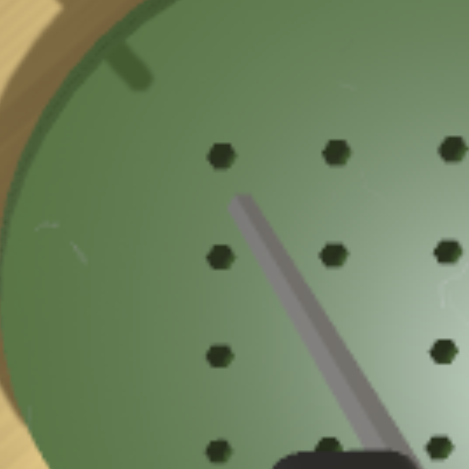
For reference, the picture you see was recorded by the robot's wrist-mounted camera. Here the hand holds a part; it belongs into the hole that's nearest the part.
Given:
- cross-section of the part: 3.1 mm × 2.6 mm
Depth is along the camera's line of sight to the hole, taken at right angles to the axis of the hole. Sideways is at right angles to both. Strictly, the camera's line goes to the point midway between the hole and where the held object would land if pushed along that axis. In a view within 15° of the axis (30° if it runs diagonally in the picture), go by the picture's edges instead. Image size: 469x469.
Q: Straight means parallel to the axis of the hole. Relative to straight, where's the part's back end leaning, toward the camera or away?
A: It's leaning toward the camera.

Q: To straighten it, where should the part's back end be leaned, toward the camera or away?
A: It should be leaned away from the camera.

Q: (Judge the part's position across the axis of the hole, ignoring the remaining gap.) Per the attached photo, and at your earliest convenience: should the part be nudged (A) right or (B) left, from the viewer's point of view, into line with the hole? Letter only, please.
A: A
